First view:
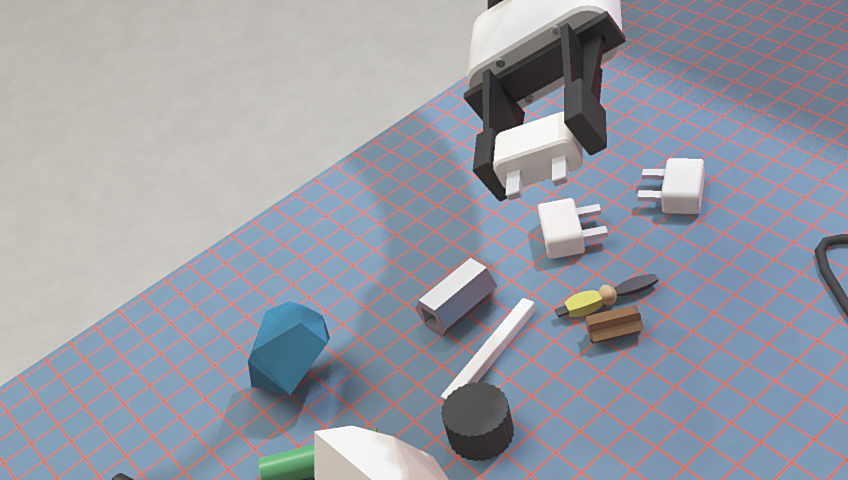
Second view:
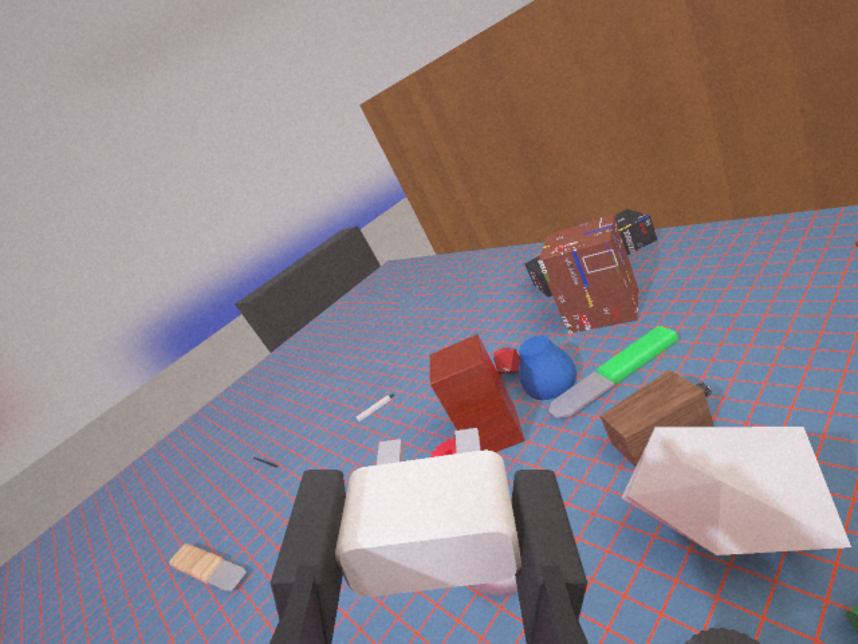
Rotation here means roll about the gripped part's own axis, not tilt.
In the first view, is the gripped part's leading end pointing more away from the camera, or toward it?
toward
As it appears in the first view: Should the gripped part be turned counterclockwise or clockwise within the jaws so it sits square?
counterclockwise
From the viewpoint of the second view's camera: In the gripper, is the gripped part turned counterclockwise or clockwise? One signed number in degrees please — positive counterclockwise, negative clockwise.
+11
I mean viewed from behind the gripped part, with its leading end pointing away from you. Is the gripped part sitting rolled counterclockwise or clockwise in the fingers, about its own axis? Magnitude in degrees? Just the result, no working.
counterclockwise, 11 deg
